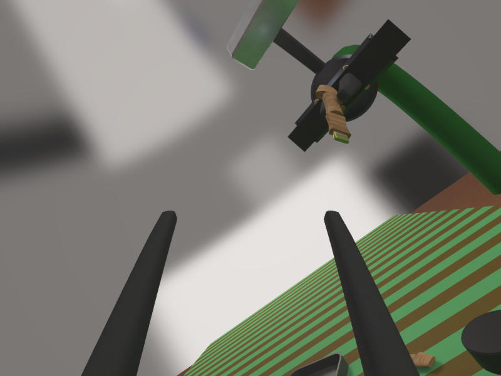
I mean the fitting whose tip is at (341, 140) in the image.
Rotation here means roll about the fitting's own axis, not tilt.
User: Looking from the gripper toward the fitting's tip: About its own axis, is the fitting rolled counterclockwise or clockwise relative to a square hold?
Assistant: clockwise
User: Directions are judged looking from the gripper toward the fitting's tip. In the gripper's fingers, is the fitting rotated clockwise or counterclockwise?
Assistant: clockwise
